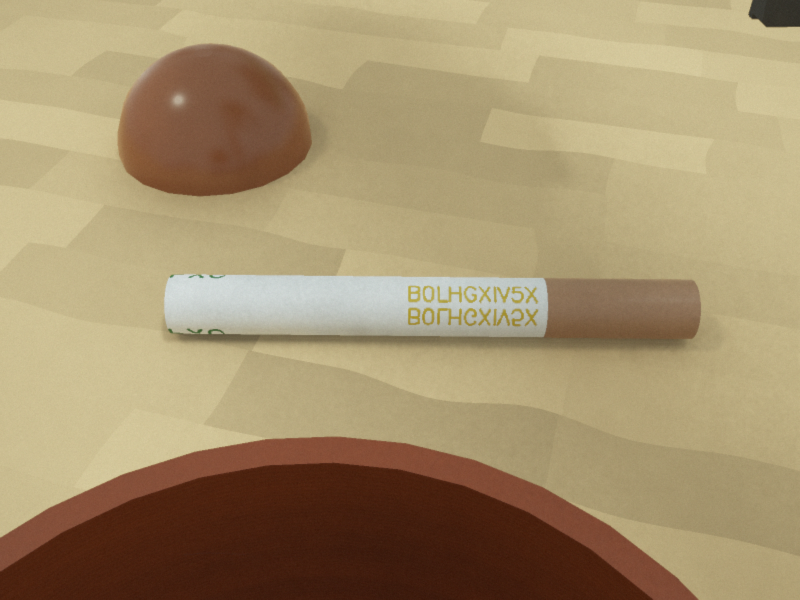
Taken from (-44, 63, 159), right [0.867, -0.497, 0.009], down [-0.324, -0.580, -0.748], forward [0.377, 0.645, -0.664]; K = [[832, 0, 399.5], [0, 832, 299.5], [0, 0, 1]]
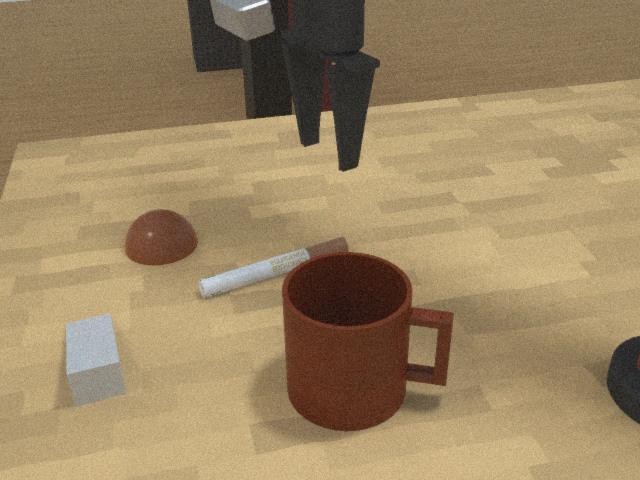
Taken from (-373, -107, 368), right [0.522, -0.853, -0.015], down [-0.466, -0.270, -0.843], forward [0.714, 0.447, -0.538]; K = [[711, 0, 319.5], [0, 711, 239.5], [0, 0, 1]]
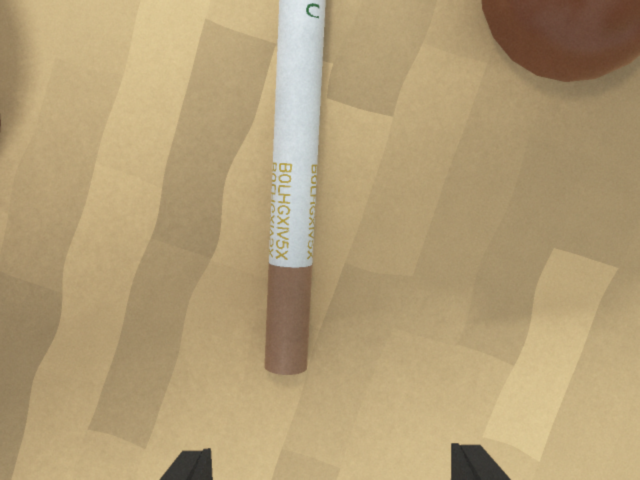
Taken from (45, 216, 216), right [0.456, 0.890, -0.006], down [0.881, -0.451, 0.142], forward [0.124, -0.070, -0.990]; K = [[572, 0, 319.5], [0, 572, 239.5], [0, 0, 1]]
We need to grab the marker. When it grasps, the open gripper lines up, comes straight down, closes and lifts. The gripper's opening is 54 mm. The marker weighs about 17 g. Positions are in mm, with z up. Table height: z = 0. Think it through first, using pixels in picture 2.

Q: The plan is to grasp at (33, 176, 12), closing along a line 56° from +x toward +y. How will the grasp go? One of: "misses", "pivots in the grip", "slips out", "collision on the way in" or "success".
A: Open fingertips: (280, 264) and (304, 297)
Their height above the table: 12 mm
Way in: a finger hits the marker at (271, 260).
Answer: collision on the way in
